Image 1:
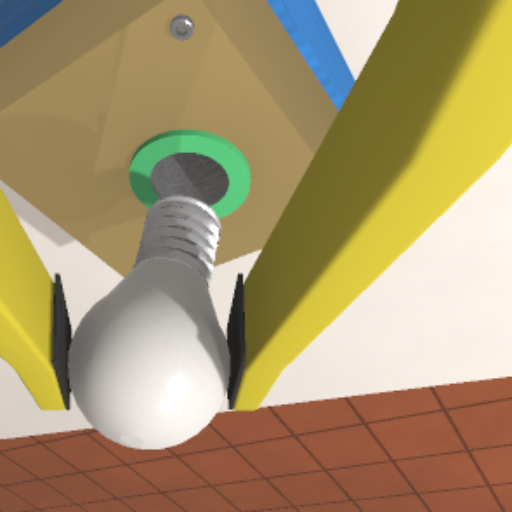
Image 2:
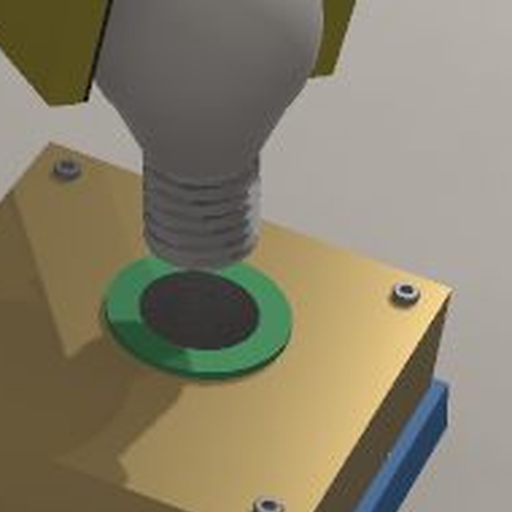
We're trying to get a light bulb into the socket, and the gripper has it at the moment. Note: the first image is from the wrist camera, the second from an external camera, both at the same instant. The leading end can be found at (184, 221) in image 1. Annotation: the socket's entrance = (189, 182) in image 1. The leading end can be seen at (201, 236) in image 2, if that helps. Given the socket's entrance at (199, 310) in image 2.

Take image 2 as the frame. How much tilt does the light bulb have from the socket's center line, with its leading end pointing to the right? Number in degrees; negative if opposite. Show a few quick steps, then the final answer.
Leading end at (201, 236)
30 mm back along its center line: (200, 63)
If it were straight, that would be at (226, 63)
The difference has a component of 25.4 px to the left
At about 7.35 px/mm, that's 25.4 / 7.35 = 3.5 mm
Its tail end leans asin(3.5 / 30) = 7° that way, so its leading end points to the right
=> 7
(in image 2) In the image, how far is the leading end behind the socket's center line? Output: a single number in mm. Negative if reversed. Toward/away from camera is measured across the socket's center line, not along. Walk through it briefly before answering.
Image 2: leading end at (201, 236), socket at (199, 310)
Image 1: leading end at (184, 221), socket at (189, 182)
Let g be the gap along the axis, d the offset away from image 2's camera, and s the offset to the right in image 2
s ≈ -1.2 mm
In image 2 it looks 10.4 mm out along the axis: 0.77 g + 0.63 d = 10.4
In image 1 it looks 7.9 mm out along the axis: 0.76 g - 0.55 d + 0.33 s = 7.9
Solving: g = 12.1 mm, d = 1.7 mm
=> 1.7
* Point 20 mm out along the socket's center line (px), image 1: (181, 259)
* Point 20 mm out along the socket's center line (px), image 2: (215, 201)
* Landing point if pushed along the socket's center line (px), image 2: (192, 301)
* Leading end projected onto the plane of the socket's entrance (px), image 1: (189, 175)
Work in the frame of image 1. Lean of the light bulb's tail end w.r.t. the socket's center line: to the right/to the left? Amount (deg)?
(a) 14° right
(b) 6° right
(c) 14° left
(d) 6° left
d
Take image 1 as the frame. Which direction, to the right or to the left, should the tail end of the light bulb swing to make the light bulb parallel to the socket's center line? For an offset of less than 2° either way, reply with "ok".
Right
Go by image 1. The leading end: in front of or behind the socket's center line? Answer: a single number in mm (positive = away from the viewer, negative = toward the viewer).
-2.0
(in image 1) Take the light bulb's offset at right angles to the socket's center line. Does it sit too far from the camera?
No.
